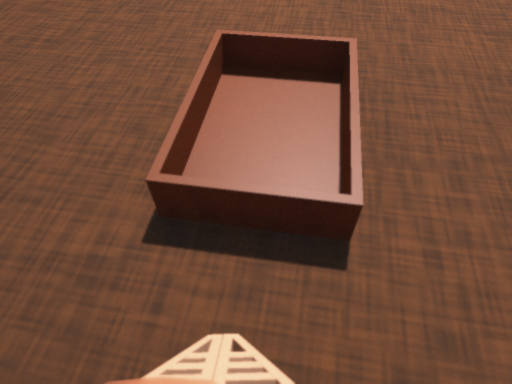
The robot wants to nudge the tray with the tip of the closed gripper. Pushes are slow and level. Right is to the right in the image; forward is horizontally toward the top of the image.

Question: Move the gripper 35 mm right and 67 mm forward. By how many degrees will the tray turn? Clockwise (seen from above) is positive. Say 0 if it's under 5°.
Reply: -13

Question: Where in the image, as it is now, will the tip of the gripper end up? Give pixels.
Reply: [312, 181]

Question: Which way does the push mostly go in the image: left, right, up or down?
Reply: up

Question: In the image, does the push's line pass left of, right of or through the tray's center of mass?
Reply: Right of it

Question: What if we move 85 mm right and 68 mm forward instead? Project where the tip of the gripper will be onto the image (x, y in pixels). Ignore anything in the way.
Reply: [428, 177]
